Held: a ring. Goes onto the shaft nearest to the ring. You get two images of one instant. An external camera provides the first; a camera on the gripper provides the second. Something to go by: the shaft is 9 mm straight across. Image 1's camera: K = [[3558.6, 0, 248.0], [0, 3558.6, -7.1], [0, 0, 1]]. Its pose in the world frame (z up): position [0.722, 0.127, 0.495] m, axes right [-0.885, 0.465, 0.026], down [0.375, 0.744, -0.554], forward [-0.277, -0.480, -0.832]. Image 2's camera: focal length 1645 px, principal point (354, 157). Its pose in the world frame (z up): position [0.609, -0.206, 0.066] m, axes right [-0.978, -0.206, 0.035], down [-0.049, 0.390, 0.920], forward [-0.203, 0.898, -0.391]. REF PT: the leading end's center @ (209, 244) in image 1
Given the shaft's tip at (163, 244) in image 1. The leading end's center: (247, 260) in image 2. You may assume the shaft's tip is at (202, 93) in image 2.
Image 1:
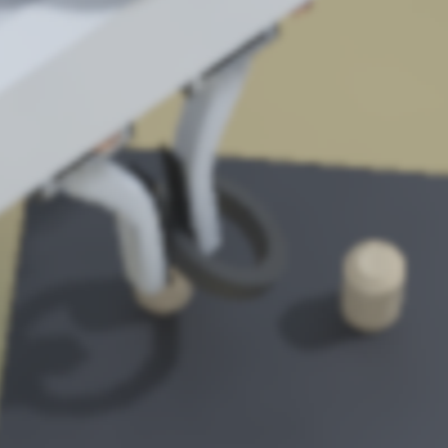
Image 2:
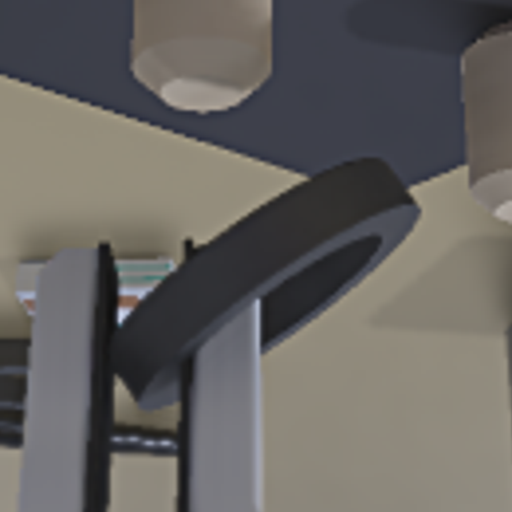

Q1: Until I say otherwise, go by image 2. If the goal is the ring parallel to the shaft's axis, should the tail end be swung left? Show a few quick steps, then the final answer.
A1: Leading end at (247, 260)
10 mm back along its center line: (334, 382)
If it were straight, that would be at (249, 407)
The difference has a component of 86.3 px right
At about 15.47 px/mm, that's 86.3 / 15.47 = 5.6 mm
Its tail end leans asin(5.6 / 10) = 34° that way, so its leading end points left
Answer: yes

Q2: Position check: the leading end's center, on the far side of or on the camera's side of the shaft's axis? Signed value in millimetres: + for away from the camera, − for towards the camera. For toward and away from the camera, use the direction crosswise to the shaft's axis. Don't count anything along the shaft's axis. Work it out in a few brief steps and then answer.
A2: Image 2: leading end at (247, 260), shaft at (202, 93)
Image 1: leading end at (209, 244), shaft at (163, 244)
Let g be the gap along the axis, d the offset away from image 2's camera, and s the offset to the right in image 2
s ≈ 2.9 mm
In image 2 it looks 11.0 mm out along the axis: 0.9 g + 0.43 d - 0.01 s = 11.0
In image 1 it looks 0.1 mm out along the axis: 0.49 g - 0.71 d + 0.5 s = 0.1
Solving: g = 8.5 mm, d = 7.8 mm
Answer: +7.8

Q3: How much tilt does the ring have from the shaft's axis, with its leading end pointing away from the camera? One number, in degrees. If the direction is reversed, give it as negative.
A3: -5
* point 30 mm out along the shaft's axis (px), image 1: (164, 142)
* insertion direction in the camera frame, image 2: [-0.04, -0.92, 0.39]
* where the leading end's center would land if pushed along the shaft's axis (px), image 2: (246, 142)
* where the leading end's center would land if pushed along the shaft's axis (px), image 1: (208, 271)

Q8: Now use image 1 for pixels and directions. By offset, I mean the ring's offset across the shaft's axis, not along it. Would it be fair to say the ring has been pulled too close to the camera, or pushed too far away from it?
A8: pulled

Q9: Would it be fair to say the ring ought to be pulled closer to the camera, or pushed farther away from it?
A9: pushed
